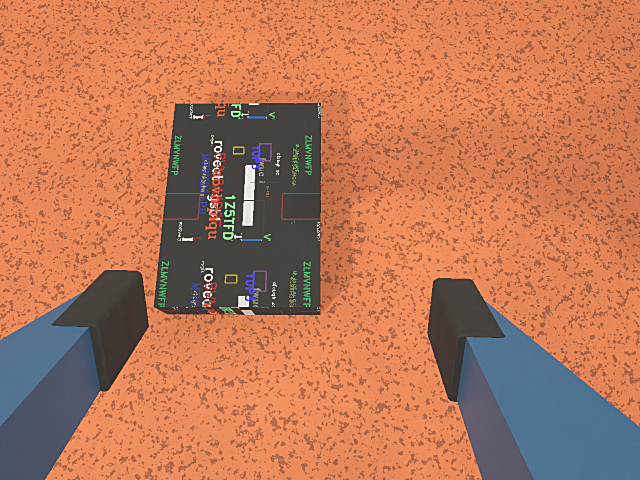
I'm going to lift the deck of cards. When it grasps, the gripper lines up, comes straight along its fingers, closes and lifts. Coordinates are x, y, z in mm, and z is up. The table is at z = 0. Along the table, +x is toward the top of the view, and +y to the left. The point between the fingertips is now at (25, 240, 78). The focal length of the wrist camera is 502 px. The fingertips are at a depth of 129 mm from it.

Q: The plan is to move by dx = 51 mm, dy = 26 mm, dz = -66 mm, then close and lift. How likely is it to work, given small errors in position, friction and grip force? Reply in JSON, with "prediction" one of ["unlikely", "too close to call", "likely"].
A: {"prediction": "likely"}

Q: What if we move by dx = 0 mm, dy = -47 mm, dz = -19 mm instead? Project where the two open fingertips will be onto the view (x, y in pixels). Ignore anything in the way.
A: (328, 312) and (578, 318)

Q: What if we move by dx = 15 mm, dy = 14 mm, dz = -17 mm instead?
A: (124, 262) and (367, 268)

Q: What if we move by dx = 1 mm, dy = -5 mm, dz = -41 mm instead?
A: (201, 321) and (419, 327)

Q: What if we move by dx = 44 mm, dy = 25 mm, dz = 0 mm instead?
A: (76, 148) and (332, 154)

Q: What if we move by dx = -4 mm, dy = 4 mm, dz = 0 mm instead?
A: (129, 316) and (415, 324)

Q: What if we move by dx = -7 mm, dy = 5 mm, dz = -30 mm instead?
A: (162, 341) and (396, 348)
